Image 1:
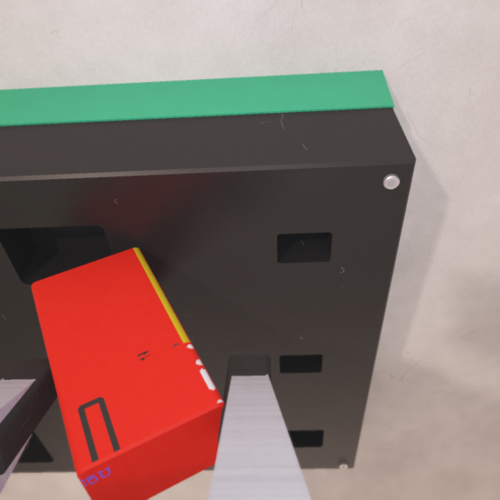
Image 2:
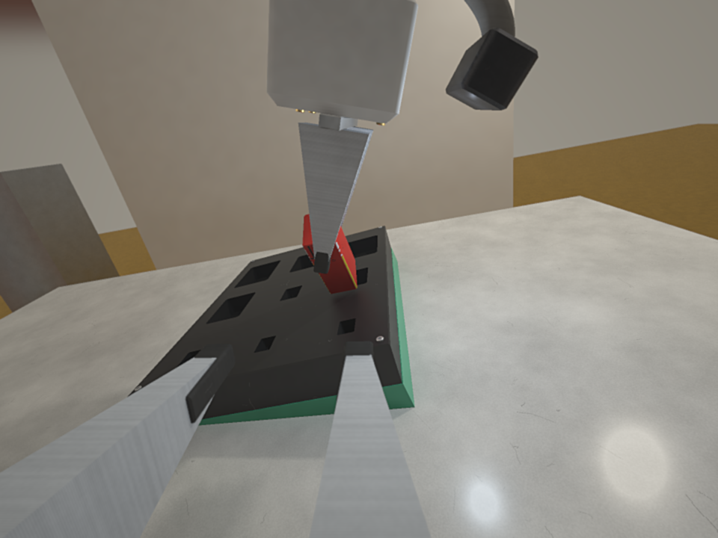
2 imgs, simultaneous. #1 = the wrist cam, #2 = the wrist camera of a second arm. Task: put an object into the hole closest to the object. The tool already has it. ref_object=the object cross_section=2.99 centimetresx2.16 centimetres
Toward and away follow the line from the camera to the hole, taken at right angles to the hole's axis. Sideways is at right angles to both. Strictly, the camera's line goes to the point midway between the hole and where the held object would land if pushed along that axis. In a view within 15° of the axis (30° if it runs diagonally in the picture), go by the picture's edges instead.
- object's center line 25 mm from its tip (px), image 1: x=120, y=352
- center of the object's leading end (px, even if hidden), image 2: x=342, y=276
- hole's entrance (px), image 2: x=354, y=277
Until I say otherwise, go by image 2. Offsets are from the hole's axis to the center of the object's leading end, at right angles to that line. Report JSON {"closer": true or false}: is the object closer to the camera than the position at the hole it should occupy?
{"closer": true}
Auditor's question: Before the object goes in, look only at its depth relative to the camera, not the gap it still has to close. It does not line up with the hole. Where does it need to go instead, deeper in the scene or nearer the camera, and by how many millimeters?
Deeper in the scene, 9 mm
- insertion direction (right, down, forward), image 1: [0.01, -0.67, 0.74]
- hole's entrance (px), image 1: x=60, y=256
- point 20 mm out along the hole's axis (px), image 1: x=37, y=309
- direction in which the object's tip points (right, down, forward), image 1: [-0.46, -0.55, 0.70]
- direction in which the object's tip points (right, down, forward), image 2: [0.24, 0.59, 0.77]
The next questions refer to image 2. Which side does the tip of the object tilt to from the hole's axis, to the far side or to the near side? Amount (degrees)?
far side, 27.8°
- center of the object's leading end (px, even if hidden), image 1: x=96, y=291
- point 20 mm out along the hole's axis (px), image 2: x=347, y=256
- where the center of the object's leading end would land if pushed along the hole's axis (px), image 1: x=102, y=271
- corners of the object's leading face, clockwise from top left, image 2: x=330, y=265, x=354, y=259, x=356, y=288, x=330, y=294
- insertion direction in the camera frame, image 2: [0.28, 0.88, 0.38]
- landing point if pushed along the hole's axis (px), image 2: x=346, y=285
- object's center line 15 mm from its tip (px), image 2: x=337, y=265
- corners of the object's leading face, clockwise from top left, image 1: x=31, y=283, x=137, y=246, x=150, y=298, x=56, y=334
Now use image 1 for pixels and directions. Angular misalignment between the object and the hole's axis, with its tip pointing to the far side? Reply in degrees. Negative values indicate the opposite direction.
16.6
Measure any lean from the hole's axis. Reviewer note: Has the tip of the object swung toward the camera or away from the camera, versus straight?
The tip has swung 16.6° away from the camera.
